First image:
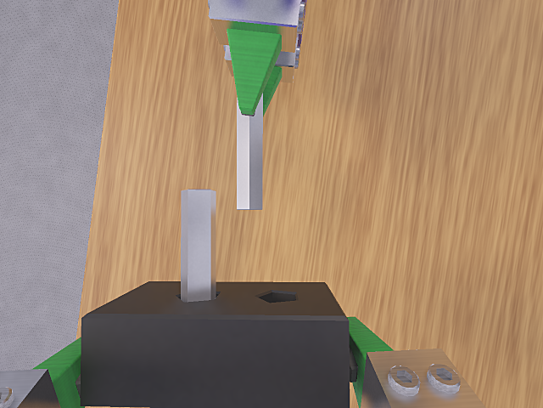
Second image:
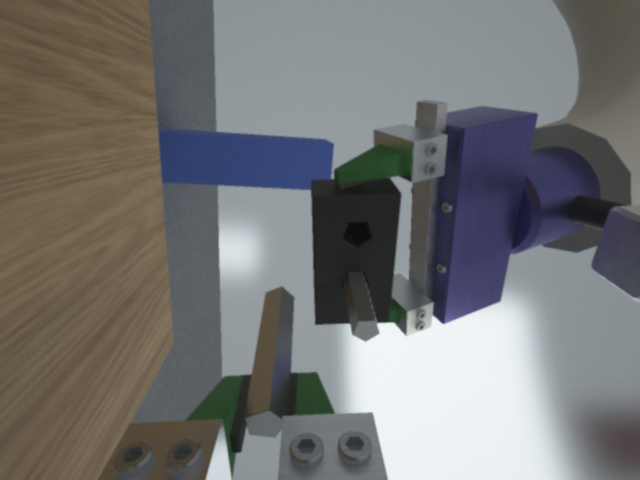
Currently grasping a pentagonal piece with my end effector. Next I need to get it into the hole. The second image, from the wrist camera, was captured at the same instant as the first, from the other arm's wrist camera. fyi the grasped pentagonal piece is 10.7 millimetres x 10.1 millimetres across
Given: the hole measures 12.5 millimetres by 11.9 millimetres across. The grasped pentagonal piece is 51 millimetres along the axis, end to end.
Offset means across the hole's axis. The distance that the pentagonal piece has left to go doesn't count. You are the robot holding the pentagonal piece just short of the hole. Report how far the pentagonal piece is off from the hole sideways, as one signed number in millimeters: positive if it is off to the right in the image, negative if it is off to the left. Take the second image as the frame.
-33 mm
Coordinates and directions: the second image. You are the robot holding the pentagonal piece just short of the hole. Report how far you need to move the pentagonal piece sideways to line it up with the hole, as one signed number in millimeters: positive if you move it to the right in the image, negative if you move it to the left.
+33 mm
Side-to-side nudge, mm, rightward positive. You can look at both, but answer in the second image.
33 mm
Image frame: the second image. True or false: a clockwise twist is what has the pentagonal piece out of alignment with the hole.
False
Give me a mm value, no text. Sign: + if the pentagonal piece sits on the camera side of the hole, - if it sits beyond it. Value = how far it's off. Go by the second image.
-10
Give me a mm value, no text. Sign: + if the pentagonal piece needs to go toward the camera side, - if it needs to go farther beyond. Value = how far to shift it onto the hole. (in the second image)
10
